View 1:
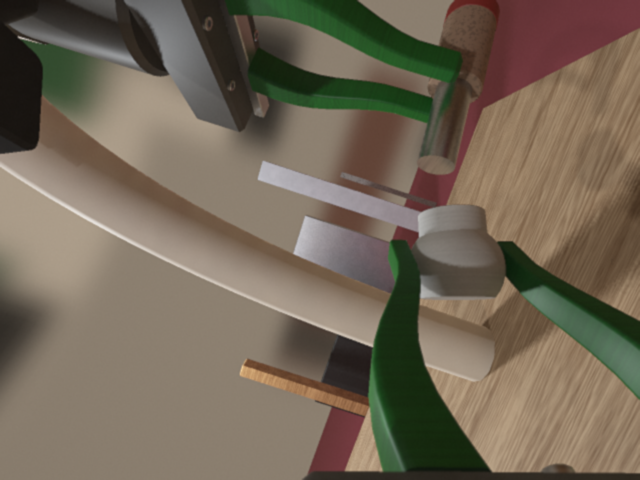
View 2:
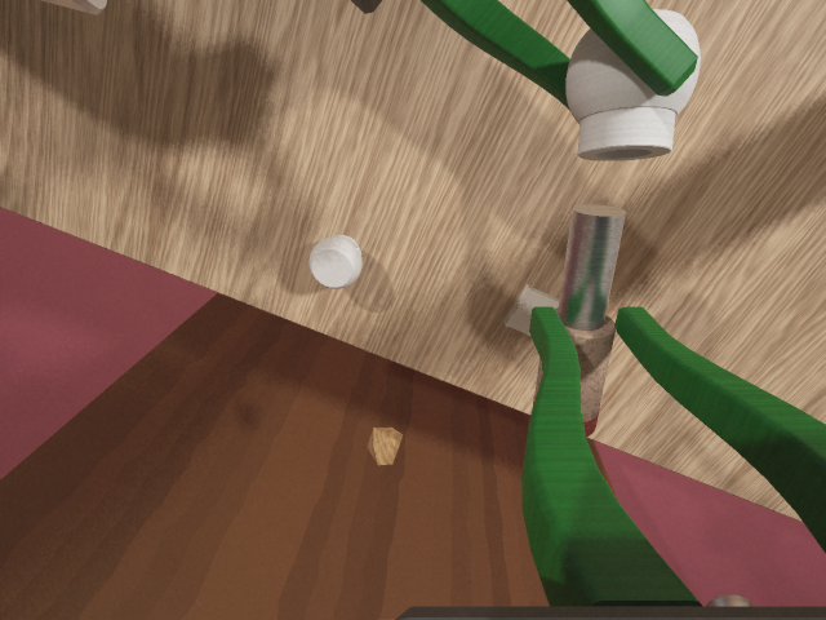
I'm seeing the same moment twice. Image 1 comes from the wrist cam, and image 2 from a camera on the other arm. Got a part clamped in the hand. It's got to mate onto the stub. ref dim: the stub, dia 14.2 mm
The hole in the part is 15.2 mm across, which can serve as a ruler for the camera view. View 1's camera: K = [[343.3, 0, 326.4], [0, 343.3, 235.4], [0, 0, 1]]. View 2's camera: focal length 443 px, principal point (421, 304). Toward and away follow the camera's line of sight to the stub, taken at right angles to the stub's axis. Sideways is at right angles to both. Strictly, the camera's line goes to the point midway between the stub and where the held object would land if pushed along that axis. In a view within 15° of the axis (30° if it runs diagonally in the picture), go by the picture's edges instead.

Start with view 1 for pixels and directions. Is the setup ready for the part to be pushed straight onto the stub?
No. Swing the part's tail end 16° left and 5° toward the camera, pivoting on its leading end. Shift the part 10 mm left and 12 mm toward the camera. Then guide it straight on.
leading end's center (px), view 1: (450, 214)
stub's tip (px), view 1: (435, 165)
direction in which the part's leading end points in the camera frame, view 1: [0.01, -0.97, 0.23]
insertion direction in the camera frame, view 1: [0.29, -0.93, 0.23]
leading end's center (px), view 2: (623, 154)
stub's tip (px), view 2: (598, 210)
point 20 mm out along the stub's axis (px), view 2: (611, 134)
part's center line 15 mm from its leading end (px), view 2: (627, 100)
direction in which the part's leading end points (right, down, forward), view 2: [-0.01, 0.99, 0.16]
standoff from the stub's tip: 14 mm
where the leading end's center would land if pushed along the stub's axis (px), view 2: (614, 201)
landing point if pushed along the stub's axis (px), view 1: (457, 183)
